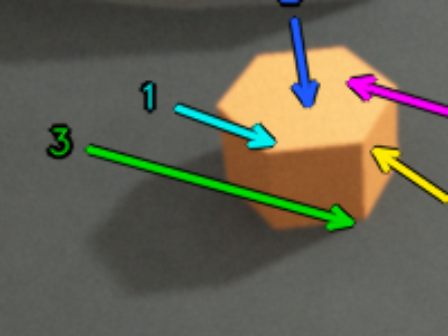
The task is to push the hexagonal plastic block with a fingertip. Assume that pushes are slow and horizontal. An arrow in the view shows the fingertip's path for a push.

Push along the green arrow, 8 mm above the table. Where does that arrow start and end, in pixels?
From (89, 149) to (349, 222)

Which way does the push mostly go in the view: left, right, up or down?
right

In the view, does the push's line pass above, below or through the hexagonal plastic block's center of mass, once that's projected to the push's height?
Below it

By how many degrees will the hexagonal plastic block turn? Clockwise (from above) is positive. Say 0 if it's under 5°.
-26
